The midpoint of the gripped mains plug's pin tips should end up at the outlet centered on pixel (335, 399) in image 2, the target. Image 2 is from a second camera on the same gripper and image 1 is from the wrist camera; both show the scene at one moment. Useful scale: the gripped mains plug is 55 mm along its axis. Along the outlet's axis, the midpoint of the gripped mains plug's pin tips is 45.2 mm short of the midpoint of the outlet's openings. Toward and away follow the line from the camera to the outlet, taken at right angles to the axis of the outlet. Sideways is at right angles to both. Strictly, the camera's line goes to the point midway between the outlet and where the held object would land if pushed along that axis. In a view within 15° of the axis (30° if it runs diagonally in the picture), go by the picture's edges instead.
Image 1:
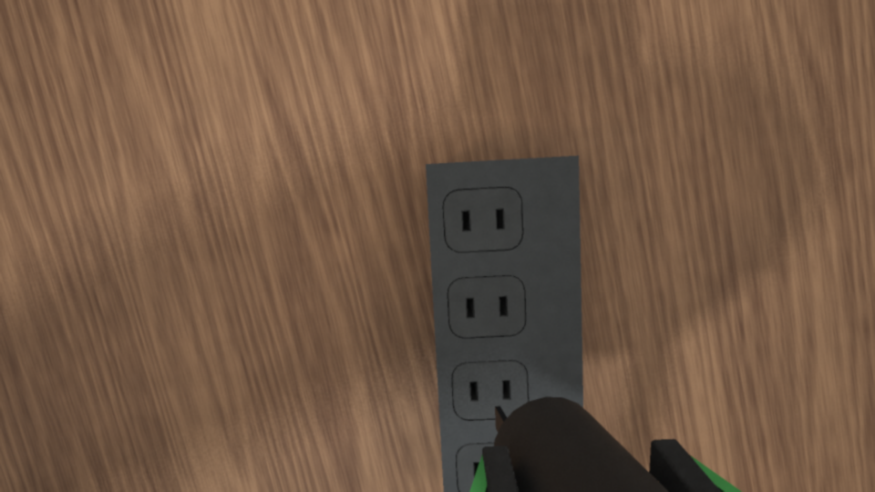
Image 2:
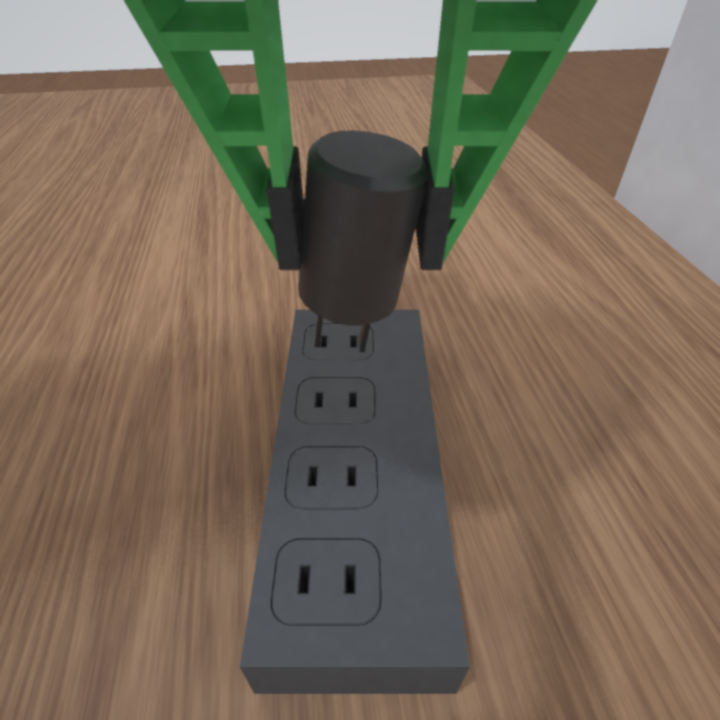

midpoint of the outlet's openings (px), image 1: x=486, y=307
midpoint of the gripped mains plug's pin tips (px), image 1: x=519, y=413
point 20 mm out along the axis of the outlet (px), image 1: x=493, y=321
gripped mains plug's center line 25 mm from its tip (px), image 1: x=558, y=471
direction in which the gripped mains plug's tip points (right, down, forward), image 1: [-0.13, -0.10, 0.99]
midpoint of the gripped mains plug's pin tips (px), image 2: x=339, y=343
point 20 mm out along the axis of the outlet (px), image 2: x=333, y=361
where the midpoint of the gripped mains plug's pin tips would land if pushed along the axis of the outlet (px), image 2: x=343, y=440
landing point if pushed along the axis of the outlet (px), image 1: x=497, y=355
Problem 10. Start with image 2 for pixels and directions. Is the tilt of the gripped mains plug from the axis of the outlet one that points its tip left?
yes
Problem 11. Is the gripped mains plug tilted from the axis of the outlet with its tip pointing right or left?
left
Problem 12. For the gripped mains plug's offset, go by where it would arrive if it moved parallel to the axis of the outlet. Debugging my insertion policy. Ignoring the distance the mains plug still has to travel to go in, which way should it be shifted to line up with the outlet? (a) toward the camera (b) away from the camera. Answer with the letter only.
b
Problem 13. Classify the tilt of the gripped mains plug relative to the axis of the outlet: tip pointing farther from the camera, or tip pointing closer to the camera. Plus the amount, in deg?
farther, 1°
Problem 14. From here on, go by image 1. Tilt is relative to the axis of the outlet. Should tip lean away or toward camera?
away
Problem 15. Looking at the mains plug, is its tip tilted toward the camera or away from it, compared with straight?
toward
